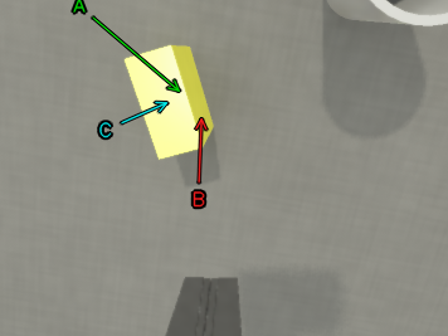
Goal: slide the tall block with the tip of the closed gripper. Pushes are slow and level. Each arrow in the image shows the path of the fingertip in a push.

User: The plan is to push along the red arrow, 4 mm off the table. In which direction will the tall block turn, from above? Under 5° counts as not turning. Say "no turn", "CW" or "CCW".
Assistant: CCW
